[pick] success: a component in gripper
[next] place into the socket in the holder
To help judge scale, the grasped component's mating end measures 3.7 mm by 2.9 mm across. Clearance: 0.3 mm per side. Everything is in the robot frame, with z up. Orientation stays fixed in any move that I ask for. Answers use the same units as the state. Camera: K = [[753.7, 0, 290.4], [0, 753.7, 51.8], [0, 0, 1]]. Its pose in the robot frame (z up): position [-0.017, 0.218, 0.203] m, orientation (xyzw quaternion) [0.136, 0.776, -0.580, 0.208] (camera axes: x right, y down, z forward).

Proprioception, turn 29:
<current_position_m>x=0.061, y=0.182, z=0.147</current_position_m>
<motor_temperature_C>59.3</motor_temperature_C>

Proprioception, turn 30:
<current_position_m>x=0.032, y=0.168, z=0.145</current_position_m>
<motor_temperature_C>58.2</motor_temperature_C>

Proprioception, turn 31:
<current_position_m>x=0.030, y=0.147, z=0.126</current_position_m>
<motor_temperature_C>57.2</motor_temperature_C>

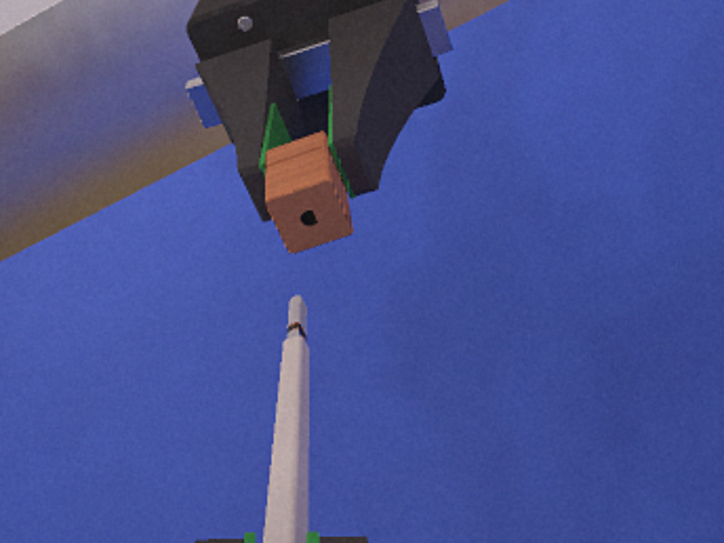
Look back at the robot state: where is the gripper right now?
x=0.030, y=0.147, z=0.126

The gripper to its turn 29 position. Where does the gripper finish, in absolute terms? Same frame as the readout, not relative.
x=0.061, y=0.182, z=0.147
